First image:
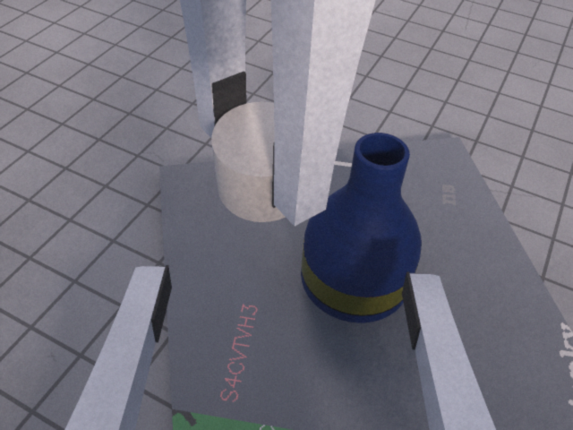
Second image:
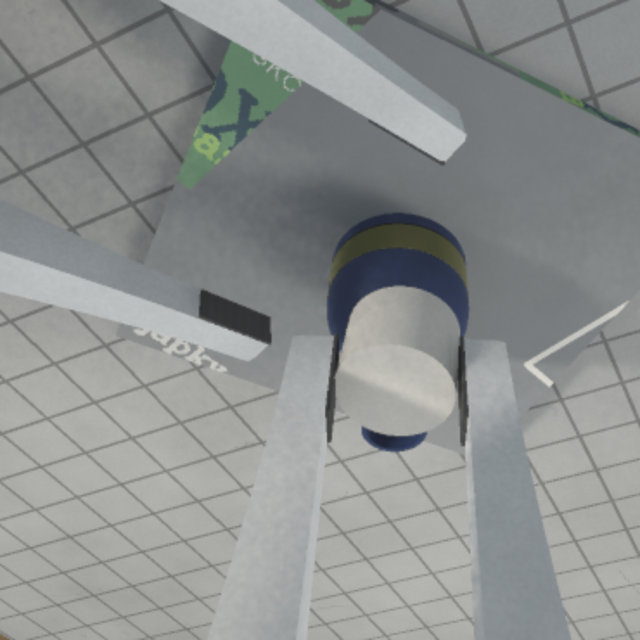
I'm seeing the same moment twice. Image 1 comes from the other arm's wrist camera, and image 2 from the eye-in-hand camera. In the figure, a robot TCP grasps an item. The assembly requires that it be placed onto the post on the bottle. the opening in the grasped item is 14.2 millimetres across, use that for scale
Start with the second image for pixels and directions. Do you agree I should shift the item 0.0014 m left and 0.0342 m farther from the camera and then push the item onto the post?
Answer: No. Swing the item's back end 5 degrees right and 5 degrees farther from the camera, pivoting on its leading end. Then make that move, and push it straight on.
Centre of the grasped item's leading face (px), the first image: x=262, y=185
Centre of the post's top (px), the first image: x=382, y=149
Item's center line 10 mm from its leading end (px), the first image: x=262, y=154
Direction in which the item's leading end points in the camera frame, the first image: [-0.02, 0.56, 0.82]
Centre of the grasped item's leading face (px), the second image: x=404, y=330
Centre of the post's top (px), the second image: x=394, y=432
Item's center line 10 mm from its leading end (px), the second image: x=398, y=370
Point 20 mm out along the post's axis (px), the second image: x=391, y=519
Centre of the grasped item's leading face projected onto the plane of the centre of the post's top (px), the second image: x=404, y=306
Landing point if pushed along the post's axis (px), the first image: x=262, y=205

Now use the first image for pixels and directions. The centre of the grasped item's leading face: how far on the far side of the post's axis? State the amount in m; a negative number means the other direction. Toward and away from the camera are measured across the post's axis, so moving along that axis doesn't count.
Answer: -0.0227

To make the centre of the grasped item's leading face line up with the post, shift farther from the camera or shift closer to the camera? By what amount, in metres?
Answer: Farther, 0.0227 m
